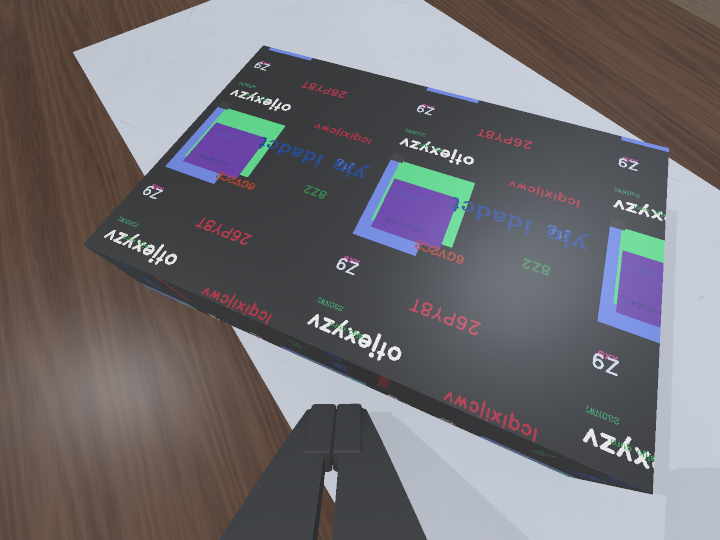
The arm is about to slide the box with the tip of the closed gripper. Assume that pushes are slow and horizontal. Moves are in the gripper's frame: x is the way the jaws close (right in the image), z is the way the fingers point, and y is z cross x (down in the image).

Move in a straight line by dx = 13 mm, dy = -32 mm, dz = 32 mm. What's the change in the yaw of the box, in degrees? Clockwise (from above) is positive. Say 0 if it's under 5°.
0
